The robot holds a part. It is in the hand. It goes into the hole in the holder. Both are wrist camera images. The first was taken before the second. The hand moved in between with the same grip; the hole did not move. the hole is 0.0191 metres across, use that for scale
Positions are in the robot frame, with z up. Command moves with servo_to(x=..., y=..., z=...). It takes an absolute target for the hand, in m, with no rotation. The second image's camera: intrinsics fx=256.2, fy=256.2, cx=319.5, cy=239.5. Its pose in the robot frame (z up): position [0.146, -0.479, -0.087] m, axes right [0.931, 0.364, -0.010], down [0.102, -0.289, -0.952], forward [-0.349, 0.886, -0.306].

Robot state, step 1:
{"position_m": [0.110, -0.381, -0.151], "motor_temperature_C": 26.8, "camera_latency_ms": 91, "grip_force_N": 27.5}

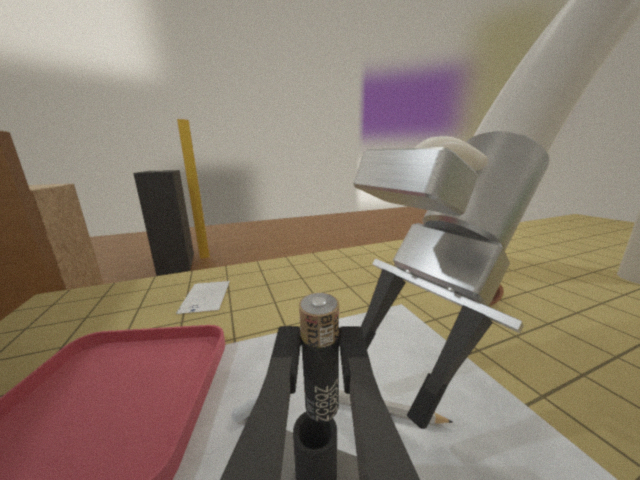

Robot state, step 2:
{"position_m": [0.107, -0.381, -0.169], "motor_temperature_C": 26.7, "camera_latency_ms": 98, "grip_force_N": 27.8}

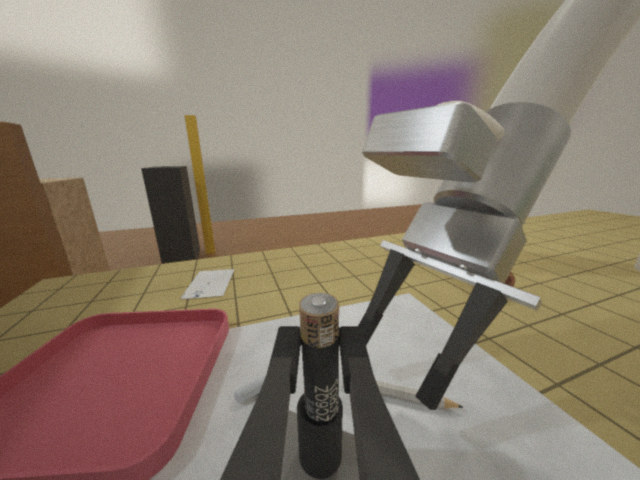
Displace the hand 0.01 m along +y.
servo_to(x=0.107, y=-0.371, z=-0.169)
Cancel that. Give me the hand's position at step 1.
[0.110, -0.381, -0.151]
